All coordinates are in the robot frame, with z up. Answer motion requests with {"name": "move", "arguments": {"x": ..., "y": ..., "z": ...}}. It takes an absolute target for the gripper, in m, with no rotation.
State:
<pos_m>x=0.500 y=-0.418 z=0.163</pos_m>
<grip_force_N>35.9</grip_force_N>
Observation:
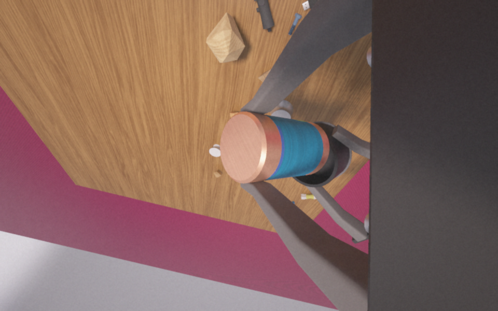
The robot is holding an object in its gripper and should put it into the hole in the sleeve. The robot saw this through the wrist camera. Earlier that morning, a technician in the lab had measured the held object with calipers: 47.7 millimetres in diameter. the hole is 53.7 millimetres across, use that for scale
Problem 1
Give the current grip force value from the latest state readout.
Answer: 35.9 N
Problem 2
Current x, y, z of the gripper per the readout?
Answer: x=0.500 y=-0.418 z=0.163
